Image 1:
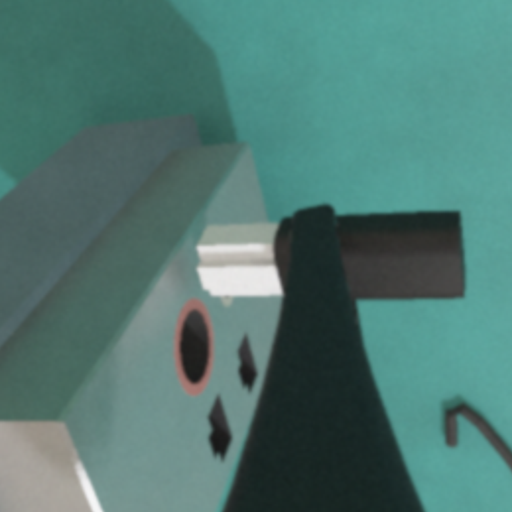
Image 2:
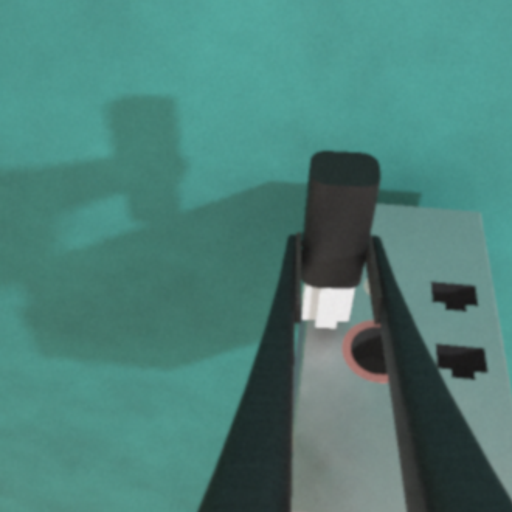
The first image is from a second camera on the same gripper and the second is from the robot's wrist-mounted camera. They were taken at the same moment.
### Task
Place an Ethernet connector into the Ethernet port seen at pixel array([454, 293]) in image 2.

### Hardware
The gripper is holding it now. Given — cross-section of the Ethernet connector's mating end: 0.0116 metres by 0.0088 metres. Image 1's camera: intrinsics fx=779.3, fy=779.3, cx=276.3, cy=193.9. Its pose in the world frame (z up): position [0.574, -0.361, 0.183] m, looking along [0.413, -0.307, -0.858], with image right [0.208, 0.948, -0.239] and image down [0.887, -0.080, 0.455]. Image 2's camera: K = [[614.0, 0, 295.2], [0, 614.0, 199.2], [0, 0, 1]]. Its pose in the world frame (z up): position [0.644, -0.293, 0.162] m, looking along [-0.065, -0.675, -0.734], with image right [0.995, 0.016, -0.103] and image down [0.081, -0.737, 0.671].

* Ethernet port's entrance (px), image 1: [247, 363]
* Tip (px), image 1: [208, 260]
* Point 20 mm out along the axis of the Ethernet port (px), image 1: [334, 361]
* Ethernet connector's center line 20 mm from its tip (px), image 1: [310, 258]
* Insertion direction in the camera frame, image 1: [-0.95, 0.08, 0.31]
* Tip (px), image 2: [324, 310]
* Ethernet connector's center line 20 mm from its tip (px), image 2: [332, 257]
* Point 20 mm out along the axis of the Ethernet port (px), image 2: [469, 242]
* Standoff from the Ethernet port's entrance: 4 mm
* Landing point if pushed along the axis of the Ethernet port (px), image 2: [324, 319]
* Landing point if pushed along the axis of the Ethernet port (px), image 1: [189, 261]
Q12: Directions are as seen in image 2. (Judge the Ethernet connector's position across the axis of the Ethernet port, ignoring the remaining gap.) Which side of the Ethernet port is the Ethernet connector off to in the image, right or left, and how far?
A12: Left, 32 mm
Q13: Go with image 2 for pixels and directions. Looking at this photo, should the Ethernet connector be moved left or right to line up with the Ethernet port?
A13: It should be moved right.
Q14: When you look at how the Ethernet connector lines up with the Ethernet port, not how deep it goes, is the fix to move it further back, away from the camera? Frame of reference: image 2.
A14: Yes
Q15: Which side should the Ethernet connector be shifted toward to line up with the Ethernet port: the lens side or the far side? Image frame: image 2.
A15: the far side
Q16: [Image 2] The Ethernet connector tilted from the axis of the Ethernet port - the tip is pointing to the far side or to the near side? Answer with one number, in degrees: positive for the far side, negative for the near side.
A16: -1
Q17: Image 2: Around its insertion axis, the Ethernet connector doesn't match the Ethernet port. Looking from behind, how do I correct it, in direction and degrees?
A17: Clockwise by 5°
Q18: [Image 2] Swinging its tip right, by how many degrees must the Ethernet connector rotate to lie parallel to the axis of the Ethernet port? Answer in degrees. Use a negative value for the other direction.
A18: 2
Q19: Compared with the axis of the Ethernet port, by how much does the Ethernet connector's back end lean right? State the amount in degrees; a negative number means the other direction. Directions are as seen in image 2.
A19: 2
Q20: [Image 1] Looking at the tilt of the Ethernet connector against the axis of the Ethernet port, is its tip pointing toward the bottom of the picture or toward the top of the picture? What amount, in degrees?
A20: 2 degrees up
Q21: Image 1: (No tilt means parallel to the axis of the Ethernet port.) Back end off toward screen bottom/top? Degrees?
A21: Toward screen bottom, 2°
